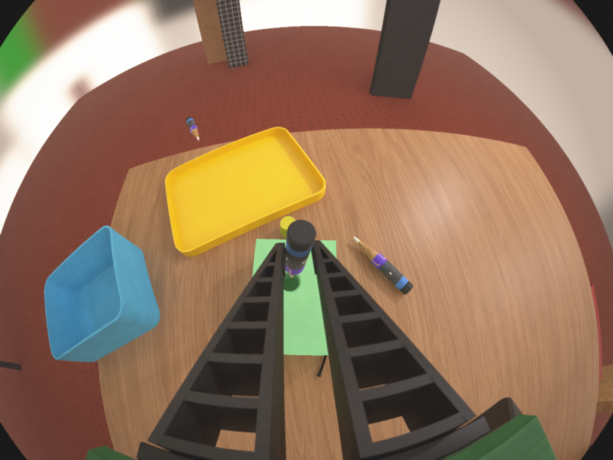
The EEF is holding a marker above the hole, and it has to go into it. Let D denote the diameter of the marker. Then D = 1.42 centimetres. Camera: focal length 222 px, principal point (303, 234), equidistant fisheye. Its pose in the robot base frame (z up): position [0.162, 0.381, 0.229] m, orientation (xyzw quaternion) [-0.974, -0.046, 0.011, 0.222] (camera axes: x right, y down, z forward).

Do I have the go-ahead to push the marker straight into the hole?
No. Swing the marker's top 6.3° to the left, pivoting on its bottom. Shift the marker 1.9 mm to the left and 3.2 mm toward the bottom of the picture. Then guide it straight in.
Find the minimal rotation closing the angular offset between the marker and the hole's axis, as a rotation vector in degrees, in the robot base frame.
[0, -6, 0]
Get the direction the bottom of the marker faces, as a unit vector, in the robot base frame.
[-0.11, 0.00, -0.99]
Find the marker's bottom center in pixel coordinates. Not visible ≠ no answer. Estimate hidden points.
(291, 276)
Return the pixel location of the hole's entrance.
(289, 281)
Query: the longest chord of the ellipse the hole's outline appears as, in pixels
20 px
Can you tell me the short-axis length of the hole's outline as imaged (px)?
19 px
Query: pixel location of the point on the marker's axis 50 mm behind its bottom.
(296, 257)
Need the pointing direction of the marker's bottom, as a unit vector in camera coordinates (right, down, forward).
[-0.11, 0.42, 0.90]
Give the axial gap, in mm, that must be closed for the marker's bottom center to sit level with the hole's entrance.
Can't tell exactly from nearly end-on: about 0 to 17 mm. A side view would settle it.
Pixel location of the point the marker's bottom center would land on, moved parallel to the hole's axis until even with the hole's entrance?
(291, 277)
